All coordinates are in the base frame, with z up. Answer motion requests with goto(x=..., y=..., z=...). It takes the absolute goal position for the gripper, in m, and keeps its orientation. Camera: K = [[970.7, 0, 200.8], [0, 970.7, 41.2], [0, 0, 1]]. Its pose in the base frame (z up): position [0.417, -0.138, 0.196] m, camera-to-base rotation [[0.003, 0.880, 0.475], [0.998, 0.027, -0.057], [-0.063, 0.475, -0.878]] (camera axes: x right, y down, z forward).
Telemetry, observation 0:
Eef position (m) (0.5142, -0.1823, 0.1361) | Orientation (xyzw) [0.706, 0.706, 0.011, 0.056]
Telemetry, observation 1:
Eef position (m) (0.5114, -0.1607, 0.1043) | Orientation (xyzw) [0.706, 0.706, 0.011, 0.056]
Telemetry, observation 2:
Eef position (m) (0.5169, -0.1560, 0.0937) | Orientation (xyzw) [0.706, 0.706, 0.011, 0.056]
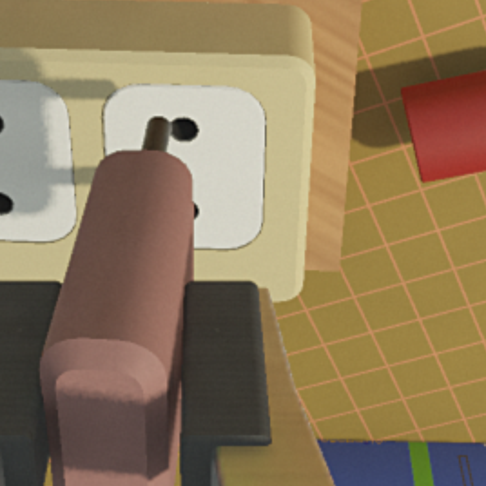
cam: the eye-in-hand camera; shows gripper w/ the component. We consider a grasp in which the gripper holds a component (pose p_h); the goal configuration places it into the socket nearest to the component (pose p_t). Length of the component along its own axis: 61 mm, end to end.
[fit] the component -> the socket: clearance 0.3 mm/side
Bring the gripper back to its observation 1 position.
goto(x=0.5114, y=-0.1607, z=0.1043)

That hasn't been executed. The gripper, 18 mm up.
goto(x=0.5169, y=-0.1560, z=0.1117)

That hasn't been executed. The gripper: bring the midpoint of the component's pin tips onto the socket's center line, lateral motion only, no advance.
goto(x=0.5256, y=-0.1528, z=0.0937)
